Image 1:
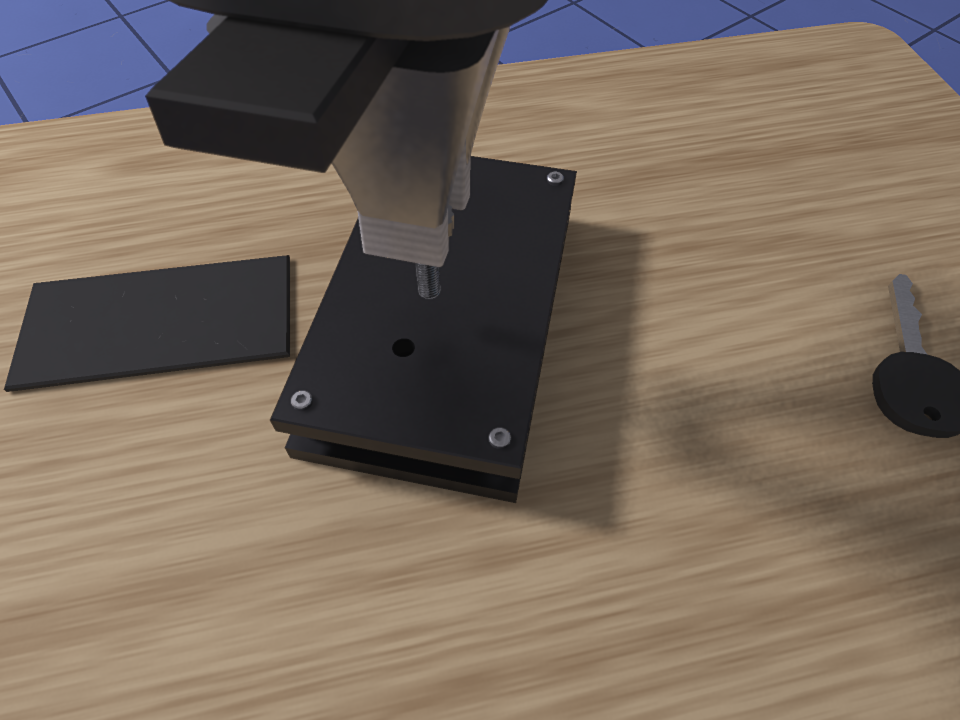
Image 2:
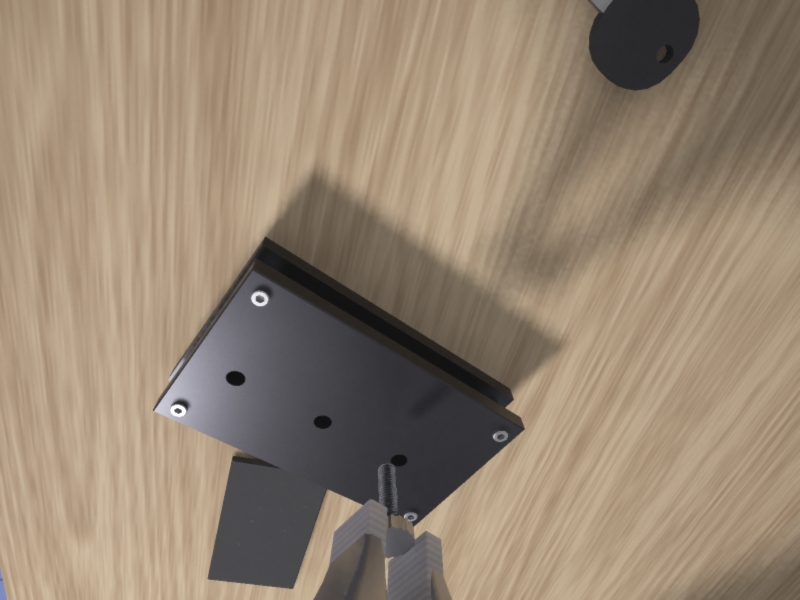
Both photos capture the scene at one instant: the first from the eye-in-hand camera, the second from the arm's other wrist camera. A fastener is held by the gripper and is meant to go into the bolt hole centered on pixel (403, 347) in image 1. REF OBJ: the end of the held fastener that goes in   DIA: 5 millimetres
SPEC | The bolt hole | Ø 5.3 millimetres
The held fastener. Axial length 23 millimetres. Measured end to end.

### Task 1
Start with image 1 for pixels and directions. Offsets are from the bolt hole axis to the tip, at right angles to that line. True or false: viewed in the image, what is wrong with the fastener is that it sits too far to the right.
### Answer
True

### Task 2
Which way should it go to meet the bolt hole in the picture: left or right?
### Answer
Left

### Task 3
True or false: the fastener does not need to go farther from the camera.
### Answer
True

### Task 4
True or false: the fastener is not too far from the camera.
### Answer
False
